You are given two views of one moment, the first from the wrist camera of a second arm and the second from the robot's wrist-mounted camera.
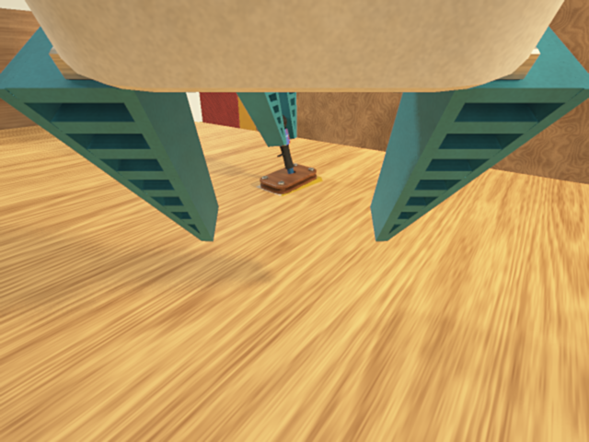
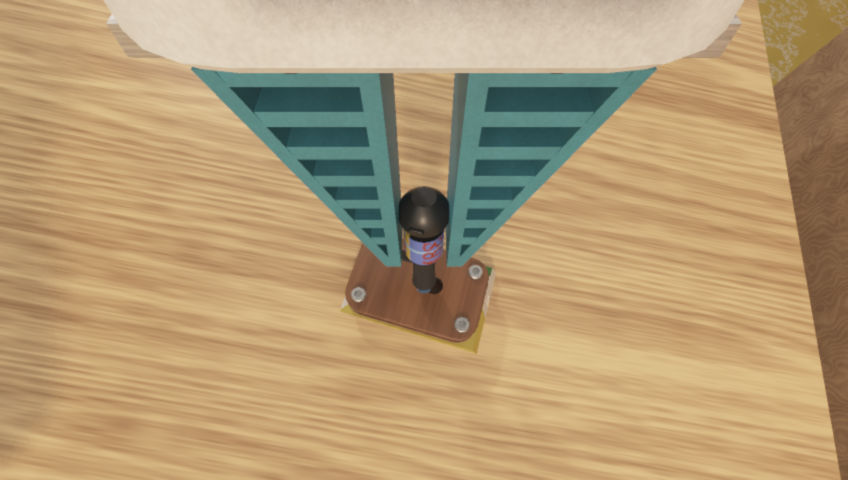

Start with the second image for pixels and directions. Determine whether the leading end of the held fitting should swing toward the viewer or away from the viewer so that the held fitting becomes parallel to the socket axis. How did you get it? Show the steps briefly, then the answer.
Leading end at (424, 286)
50 mm back along its center line: (424, 198)
If it were straight, that would be at (427, 230)
The difference has a component of 33.4 px away from the viewer
At about 3.59 px/mm, that's 33.4 / 3.59 = 9.3 mm
Its tail end leans asin(9.3 / 50) = 11° that way, so its leading end points toward the viewer
Answer: away
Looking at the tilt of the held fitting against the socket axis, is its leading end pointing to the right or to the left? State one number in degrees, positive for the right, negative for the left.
2
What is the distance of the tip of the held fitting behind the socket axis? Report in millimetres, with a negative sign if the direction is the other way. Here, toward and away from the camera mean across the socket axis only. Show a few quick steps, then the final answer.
The second image: leading end at (424, 286), socket at (434, 285)
The first image: leading end at (291, 172), socket at (292, 172)
Let g be the gap along the axis, d the offset away from the second image's camera, and s the offset to the right in the second image
s ≈ -3.6 mm
In the second image it looks -0.8 mm out along the axis: 0.28 g + 0.96 d + 0.04 s = -0.8
In the first image it looks -0.7 mm out along the axis: 0.93 g + 0.2 d + 0.3 s = -0.7
Solving: g = 0.6 mm, d = -0.9 mm
Answer: -0.9
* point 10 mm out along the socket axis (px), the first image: (291, 161)
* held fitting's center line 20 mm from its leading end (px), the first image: (285, 150)
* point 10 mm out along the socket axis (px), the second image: (435, 277)
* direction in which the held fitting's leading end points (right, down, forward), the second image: [0.00, 0.54, 0.84]
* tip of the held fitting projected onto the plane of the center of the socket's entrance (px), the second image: (423, 286)
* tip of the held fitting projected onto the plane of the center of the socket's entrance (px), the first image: (291, 173)
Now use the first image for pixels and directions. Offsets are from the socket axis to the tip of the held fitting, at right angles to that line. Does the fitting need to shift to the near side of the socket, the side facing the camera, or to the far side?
far
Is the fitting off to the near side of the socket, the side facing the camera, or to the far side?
near
